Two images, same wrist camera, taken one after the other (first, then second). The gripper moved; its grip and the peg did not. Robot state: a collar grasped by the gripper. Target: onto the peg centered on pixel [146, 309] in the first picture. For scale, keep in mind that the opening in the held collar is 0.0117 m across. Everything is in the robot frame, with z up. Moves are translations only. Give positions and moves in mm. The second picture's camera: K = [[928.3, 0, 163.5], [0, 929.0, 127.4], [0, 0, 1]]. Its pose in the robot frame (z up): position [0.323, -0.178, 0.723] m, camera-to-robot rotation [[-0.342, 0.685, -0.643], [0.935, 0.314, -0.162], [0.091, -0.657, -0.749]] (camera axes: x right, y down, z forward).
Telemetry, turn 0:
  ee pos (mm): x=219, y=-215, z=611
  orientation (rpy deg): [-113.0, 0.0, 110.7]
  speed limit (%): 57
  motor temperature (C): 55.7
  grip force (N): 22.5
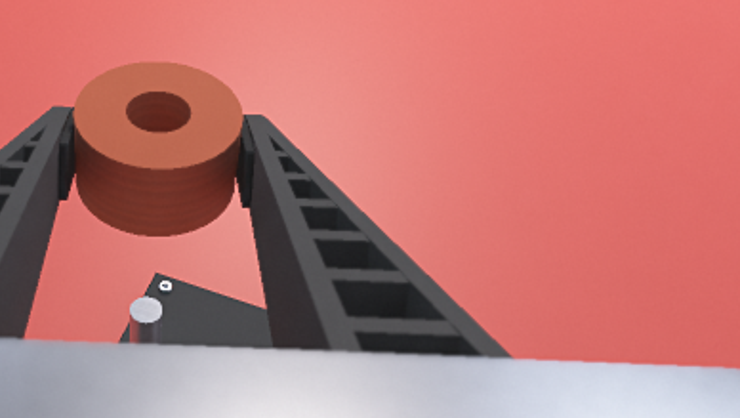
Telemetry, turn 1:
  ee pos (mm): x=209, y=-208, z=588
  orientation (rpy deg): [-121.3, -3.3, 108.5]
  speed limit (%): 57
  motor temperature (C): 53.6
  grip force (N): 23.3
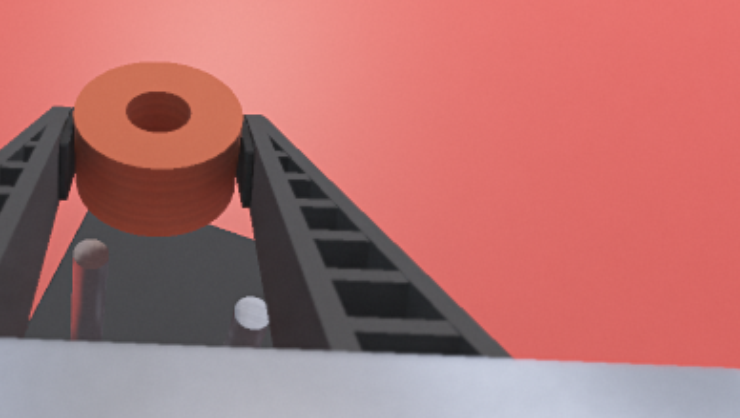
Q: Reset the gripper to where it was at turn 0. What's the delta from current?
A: x=10, y=-7, z=23
